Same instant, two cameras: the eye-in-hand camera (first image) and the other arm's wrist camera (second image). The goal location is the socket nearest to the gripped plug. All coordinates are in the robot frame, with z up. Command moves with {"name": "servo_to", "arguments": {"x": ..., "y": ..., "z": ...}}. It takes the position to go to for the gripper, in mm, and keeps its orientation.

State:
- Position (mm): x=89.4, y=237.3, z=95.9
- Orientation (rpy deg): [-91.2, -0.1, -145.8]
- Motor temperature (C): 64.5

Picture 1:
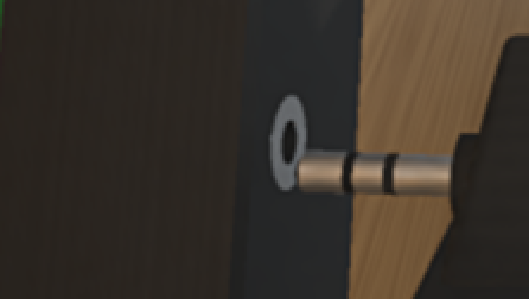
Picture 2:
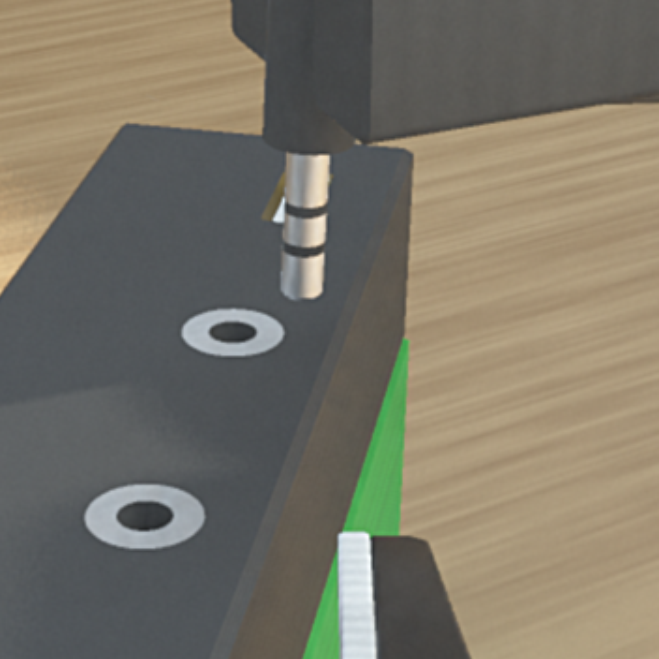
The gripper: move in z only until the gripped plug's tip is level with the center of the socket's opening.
{"name": "servo_to", "arguments": {"x": 89.4, "y": 237.3, "z": 92.9}}

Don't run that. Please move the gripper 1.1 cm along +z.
{"name": "servo_to", "arguments": {"x": 89.4, "y": 237.3, "z": 106.9}}
